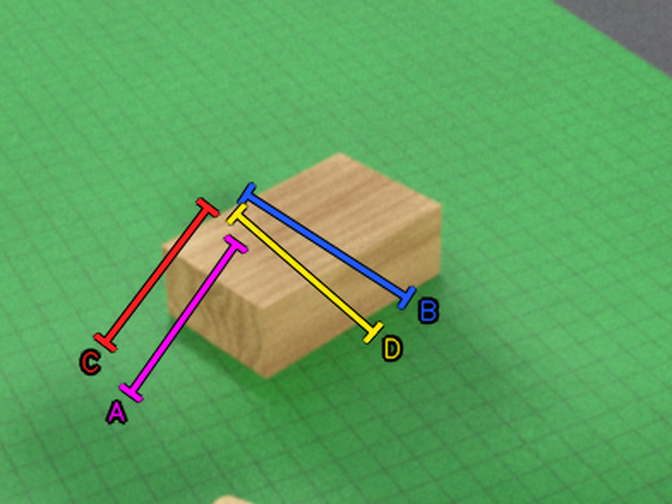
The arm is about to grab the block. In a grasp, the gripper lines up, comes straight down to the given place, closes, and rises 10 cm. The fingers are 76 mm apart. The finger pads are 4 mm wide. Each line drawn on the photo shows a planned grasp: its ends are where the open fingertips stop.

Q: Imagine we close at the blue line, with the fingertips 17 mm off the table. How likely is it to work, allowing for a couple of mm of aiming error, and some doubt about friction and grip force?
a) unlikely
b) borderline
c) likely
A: c
